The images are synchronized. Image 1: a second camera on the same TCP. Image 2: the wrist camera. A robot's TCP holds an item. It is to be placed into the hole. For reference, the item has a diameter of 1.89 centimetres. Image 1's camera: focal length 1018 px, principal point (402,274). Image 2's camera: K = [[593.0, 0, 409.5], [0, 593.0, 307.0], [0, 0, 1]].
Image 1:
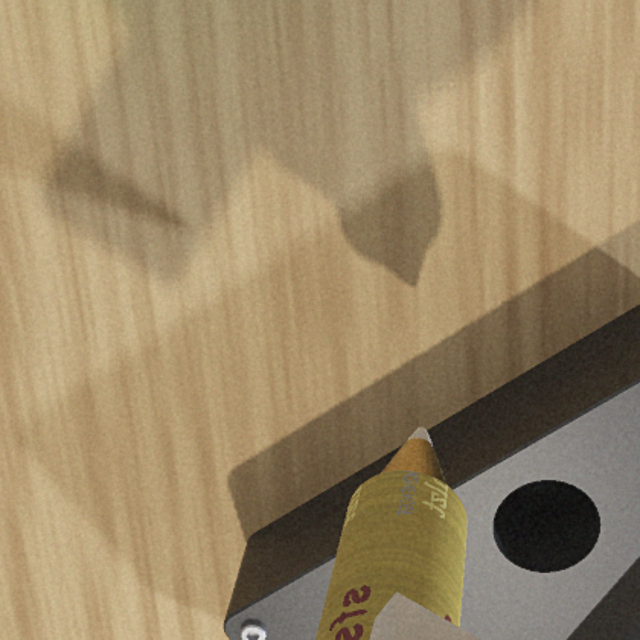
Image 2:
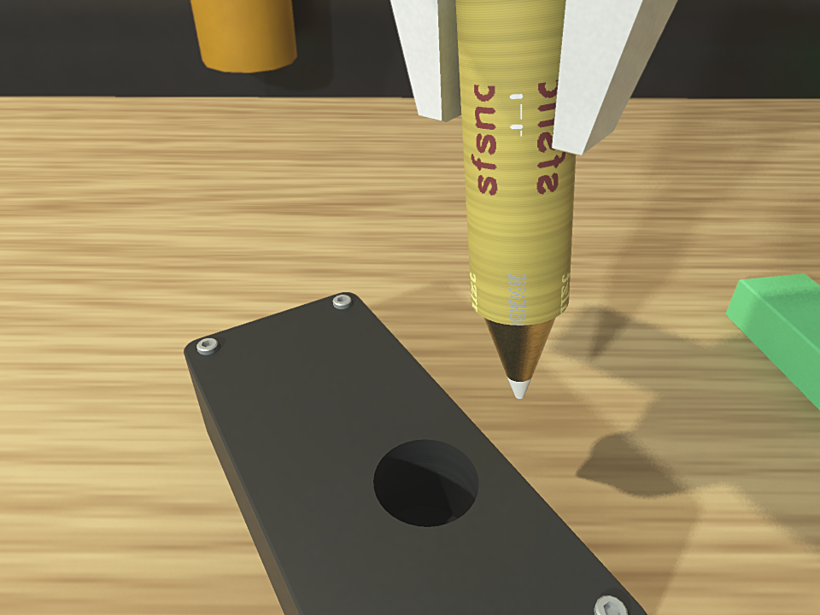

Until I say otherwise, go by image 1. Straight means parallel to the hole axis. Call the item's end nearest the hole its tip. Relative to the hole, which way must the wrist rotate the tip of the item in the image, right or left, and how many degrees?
Left, 5 degrees
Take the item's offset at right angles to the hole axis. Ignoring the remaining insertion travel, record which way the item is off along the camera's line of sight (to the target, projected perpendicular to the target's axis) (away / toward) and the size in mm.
Toward, 22 mm
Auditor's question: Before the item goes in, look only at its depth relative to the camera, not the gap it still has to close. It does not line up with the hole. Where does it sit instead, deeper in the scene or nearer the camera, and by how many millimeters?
Nearer the camera, 22 mm
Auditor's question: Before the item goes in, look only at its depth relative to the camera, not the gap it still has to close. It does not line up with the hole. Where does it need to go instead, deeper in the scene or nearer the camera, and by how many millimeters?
Deeper in the scene, 22 mm
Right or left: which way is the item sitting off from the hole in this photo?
left
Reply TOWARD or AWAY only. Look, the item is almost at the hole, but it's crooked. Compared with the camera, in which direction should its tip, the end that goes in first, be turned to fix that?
AWAY
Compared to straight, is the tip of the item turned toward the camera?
Yes
